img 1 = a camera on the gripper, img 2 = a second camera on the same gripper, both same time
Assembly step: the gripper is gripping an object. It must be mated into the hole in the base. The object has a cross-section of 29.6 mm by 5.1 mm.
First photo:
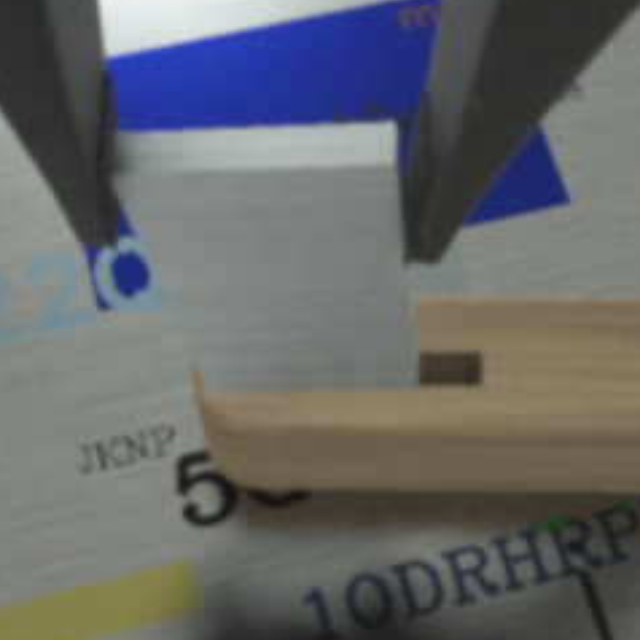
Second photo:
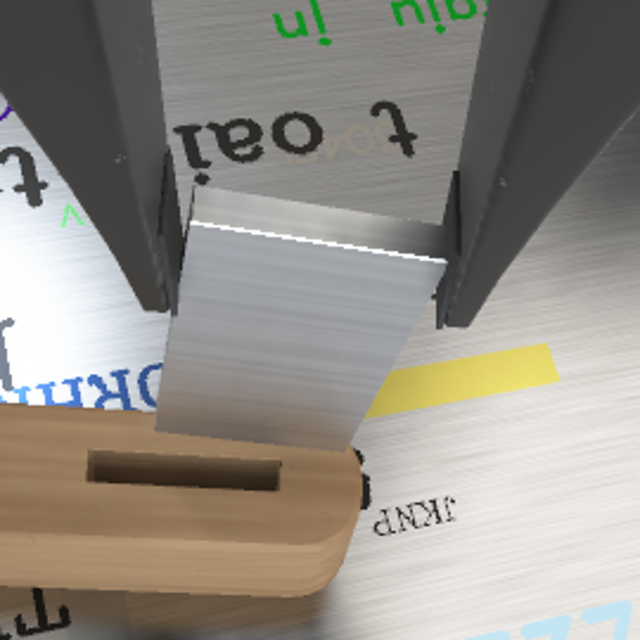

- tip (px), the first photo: (314, 375)
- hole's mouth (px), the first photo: (382, 367)
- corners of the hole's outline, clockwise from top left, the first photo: (282, 349), (481, 352), (483, 385), (281, 383)
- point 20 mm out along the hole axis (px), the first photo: (388, 304)
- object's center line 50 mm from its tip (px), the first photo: (261, 182)
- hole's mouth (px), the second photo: (184, 470)
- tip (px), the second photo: (251, 427)
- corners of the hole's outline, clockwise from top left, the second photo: (89, 449), (280, 459), (279, 491), (85, 481)
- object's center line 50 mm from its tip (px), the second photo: (313, 254)
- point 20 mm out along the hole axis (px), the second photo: (182, 416)
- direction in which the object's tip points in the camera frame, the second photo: [-0.27, 0.36, 0.90]
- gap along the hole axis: 7.2 mm
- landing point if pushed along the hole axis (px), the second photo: (250, 446)
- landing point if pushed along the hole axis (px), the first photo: (314, 396)
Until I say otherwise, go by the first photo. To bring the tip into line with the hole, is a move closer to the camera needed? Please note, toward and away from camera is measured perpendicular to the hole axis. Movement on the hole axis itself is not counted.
no
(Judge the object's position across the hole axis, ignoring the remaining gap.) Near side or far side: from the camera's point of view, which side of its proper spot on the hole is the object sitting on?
Near side
